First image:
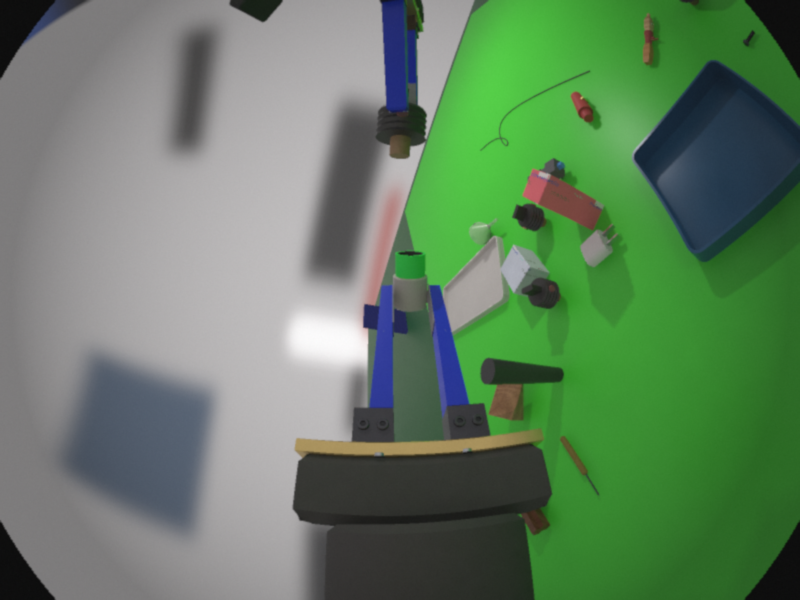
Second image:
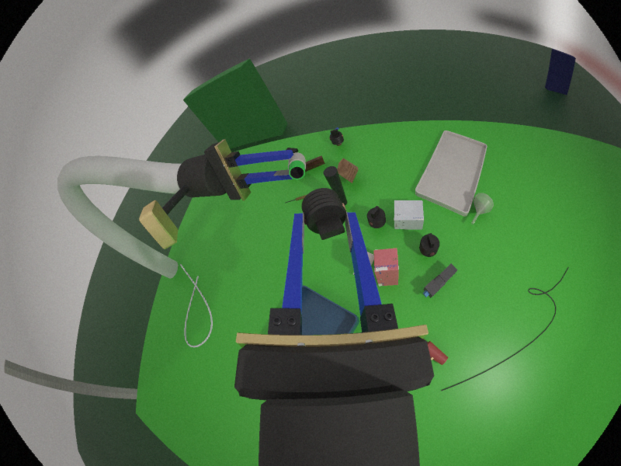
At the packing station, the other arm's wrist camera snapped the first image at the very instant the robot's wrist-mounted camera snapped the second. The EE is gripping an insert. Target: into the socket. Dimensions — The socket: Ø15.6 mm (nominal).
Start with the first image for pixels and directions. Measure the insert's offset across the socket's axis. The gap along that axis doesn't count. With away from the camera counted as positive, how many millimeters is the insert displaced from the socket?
20.3 mm
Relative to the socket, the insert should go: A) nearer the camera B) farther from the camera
A
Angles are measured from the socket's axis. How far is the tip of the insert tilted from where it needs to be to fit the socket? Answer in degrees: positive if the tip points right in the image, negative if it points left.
-4°
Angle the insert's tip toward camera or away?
away
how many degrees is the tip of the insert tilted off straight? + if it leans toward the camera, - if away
+9°
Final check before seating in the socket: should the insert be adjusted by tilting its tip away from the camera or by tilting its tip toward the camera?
It should be adjusted by tilting its tip 9° away from the camera.
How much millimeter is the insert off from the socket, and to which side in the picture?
7.0 mm to the left
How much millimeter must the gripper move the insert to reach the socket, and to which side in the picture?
7.0 mm to the right
